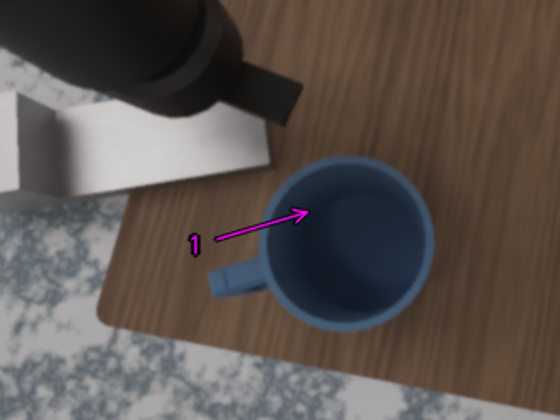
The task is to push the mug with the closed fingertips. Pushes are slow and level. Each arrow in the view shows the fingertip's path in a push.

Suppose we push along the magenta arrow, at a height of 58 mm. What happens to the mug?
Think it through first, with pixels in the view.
The push goes from (216, 239) to (306, 212).
In the view, it goes mostly right.
The center of mass is at (346, 251). Projected to the push's height, it's at (341, 249).
The push's line passes above the center of mass.
Pushing right, above the center of mass, turns it clockwise.
Answer: It slides, and turns clockwise by about 25° (seen from above).
